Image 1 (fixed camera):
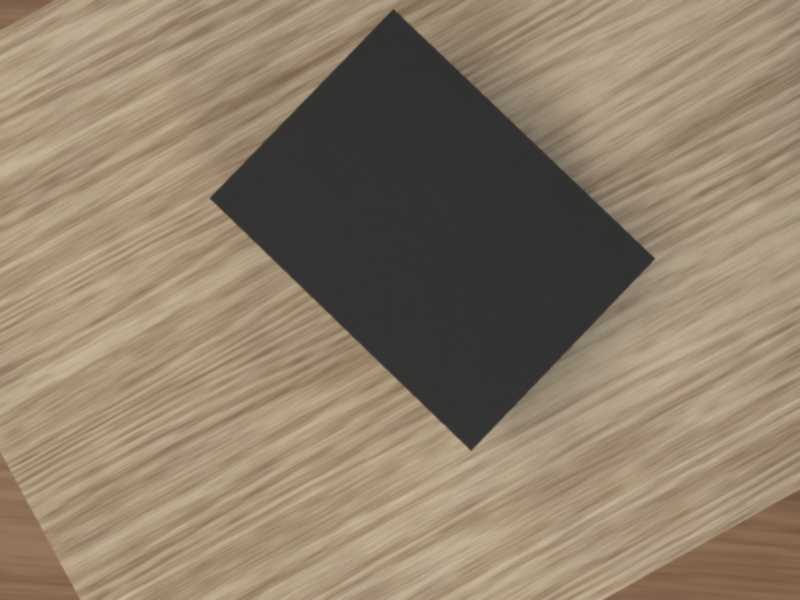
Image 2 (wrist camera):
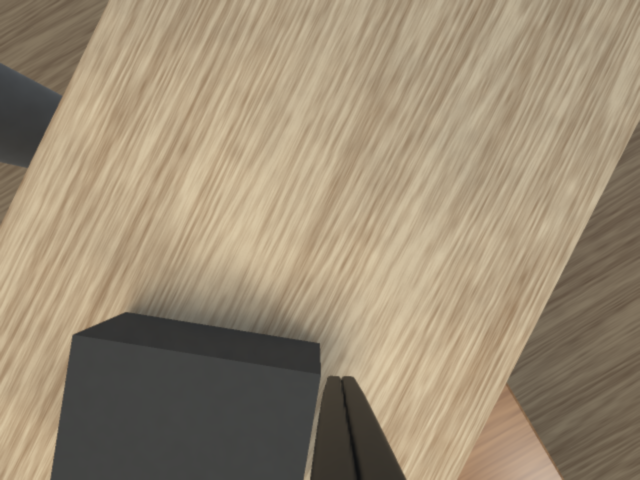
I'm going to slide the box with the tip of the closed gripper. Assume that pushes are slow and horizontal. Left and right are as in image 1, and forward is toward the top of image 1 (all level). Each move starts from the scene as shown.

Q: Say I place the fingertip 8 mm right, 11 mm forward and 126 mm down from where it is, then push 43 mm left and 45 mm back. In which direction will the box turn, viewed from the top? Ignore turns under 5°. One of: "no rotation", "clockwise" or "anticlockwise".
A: clockwise

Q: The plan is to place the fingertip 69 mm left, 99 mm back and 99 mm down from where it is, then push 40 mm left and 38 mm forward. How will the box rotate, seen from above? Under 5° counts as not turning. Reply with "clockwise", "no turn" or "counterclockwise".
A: clockwise

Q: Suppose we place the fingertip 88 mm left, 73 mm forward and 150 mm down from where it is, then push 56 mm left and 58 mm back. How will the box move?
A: It slides, and turns counterclockwise by about 35° (seen from above).
